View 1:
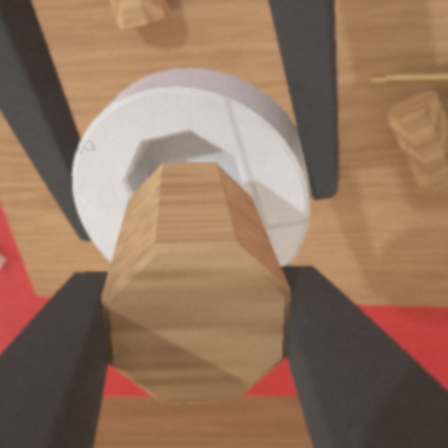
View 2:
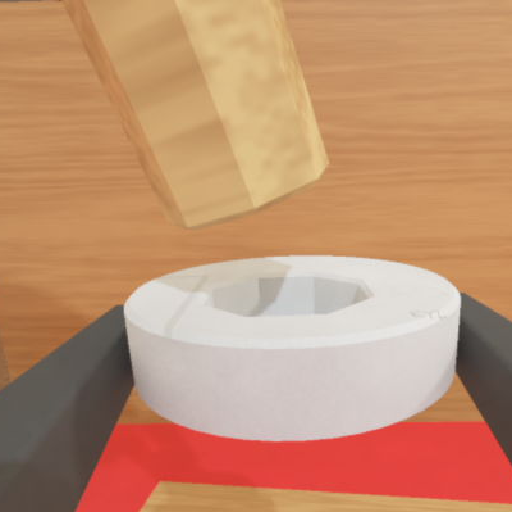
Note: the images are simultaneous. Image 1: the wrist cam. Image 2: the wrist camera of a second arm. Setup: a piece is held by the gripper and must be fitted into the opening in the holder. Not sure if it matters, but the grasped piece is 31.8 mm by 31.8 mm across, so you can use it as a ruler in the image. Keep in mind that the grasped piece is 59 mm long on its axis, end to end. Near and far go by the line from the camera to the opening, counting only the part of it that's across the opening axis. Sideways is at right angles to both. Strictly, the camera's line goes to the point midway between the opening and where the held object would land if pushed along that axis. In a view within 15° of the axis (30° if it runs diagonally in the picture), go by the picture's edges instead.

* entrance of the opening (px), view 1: [186, 191]
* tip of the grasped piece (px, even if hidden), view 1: [190, 221]
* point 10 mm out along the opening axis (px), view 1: [177, 208]
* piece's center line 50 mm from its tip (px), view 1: [196, 308]
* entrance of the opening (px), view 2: [286, 290]
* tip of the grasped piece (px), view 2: [251, 198]
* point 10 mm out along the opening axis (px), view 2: [284, 243]
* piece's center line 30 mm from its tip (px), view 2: [187, 33]
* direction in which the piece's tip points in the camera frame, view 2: [0.31, 0.85, 0.42]
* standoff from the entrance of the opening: 19 mm
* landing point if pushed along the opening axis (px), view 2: [256, 291]
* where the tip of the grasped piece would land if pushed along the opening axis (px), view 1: [206, 186]
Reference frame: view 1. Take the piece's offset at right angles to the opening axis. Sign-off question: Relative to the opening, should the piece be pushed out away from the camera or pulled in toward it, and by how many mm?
Out away from the camera, 4 mm
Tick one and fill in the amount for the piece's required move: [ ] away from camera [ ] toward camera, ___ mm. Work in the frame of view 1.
Away from camera, 4 mm
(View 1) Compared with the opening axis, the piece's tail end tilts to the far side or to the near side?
near side
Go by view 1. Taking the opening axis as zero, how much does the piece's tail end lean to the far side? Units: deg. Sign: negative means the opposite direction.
-18
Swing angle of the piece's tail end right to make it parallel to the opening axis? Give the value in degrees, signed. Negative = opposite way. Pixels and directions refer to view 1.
-8
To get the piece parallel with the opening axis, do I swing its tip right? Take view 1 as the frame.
yes
